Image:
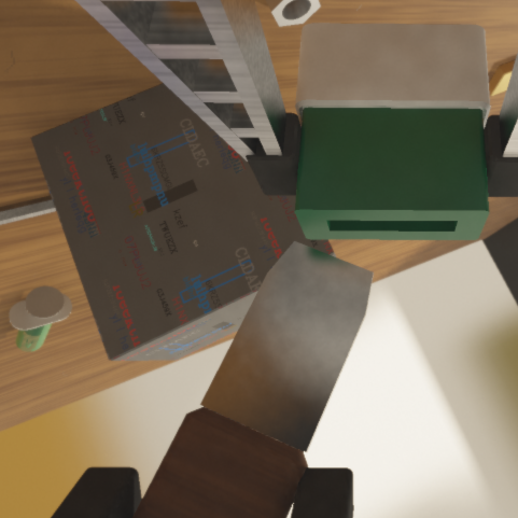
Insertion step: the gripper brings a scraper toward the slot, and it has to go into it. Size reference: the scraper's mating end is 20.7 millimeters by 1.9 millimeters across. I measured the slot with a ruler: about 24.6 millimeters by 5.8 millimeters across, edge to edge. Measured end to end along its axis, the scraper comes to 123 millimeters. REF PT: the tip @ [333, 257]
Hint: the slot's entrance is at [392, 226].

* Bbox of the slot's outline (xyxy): [326, 220, 457, 231]
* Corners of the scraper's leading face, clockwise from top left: [294, 240], [373, 272], [373, 273], [295, 242]
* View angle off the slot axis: 70°
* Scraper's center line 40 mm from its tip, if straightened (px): [322, 483]
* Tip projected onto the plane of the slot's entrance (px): [334, 235]

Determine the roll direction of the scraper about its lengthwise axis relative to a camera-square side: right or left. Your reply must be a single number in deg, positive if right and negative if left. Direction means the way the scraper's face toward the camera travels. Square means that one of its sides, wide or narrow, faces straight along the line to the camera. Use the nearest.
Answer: -12

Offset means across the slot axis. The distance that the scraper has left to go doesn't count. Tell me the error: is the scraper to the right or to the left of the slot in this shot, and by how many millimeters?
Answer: To the left, 11.2 millimeters

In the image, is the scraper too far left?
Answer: Yes

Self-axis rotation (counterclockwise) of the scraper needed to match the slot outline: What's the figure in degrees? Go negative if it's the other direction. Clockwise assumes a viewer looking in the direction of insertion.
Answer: 0

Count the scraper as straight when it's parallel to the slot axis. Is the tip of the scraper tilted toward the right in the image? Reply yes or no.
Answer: yes

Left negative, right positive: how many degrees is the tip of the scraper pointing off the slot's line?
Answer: 22°

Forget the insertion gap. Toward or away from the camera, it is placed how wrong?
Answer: Too far away from the camera

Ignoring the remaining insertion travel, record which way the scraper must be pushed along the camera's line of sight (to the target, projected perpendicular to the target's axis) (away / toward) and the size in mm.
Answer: Toward, 6.2 mm
